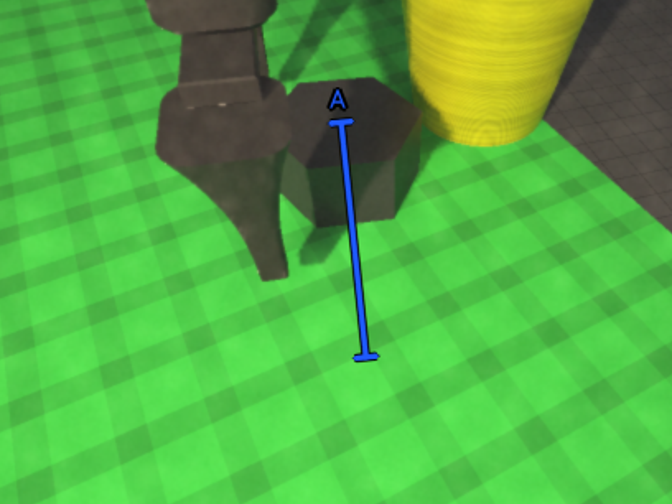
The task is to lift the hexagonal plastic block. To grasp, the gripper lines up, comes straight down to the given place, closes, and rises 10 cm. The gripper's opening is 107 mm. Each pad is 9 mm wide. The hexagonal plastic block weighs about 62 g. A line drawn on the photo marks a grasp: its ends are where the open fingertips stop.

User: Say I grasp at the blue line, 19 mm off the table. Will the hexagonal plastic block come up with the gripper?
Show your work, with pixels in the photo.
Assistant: Open fingertips: (341, 122) and (365, 357)
Way in: a finger hits the hexagonal plastic block at (328, 98).
Answer: No
